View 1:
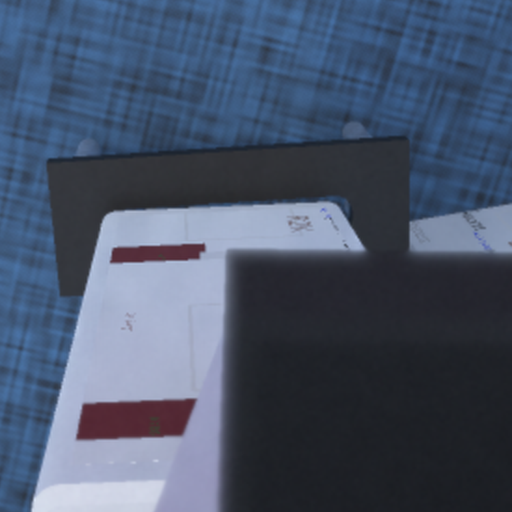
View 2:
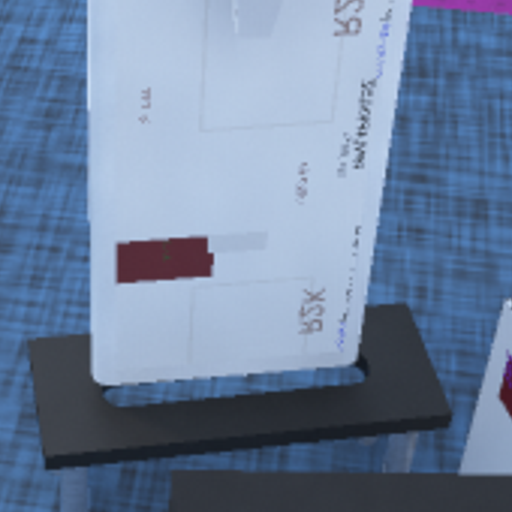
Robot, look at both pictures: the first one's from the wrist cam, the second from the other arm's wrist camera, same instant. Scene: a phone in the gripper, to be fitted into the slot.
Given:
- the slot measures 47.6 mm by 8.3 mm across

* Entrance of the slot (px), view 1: [232, 222]
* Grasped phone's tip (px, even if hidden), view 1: [221, 222]
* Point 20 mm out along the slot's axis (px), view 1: [238, 259]
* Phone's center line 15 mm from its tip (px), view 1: [225, 246]
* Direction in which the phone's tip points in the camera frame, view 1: [0.00, -0.22, 0.98]
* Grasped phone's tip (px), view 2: [224, 367]
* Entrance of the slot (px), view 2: [236, 377]
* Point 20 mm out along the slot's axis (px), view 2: [244, 294]
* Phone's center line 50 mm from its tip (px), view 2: [241, 130]
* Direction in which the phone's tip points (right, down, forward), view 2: [0.01, 0.74, 0.67]
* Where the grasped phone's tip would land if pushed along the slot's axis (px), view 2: [223, 375]
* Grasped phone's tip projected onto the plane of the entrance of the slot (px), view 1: [221, 219]
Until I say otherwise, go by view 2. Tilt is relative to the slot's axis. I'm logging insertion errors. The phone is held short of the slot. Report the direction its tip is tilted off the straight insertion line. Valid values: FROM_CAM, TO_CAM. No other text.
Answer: TO_CAM
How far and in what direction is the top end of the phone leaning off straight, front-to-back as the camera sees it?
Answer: 2.3° away from the camera
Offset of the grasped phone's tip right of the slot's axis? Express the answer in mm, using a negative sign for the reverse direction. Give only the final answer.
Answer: -2.3
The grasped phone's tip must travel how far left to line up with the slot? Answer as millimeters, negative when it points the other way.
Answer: -2.3
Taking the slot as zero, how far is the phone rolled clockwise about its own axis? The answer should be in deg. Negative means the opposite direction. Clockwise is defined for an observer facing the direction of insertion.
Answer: +1.2
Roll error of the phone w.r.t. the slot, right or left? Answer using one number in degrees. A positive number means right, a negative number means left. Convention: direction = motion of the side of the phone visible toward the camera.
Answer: -1.2
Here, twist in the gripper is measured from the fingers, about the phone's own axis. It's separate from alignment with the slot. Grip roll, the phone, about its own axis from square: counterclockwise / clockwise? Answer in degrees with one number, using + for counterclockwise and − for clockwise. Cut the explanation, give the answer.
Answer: +3.5
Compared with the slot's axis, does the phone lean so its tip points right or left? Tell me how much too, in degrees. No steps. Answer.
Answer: Right, 0.6°
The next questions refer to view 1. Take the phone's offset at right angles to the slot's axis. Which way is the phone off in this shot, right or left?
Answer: It's off to the left.
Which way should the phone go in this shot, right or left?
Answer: It should go right.
